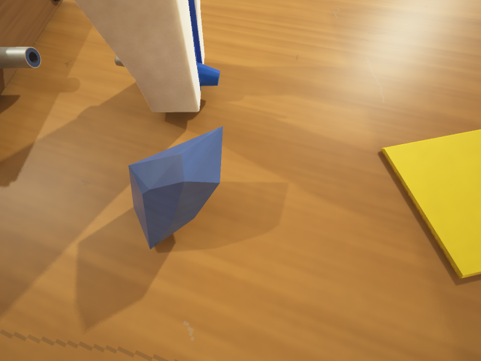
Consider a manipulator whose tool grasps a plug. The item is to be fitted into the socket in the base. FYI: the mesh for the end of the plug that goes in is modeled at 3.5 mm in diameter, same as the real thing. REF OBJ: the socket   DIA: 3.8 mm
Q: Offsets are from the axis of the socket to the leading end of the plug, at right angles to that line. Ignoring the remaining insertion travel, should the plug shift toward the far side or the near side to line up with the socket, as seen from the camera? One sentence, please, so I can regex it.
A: It should shift toward the far side.
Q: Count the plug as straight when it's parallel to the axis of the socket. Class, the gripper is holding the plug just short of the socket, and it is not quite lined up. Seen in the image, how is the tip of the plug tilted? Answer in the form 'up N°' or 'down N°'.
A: up 10°
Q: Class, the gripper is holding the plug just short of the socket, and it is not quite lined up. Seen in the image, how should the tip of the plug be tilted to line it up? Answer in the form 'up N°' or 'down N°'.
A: down 10°
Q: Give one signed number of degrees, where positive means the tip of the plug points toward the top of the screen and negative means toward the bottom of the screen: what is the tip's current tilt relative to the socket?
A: 10
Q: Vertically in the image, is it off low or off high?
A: Low
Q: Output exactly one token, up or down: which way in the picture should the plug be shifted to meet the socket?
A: up
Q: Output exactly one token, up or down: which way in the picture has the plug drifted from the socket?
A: down
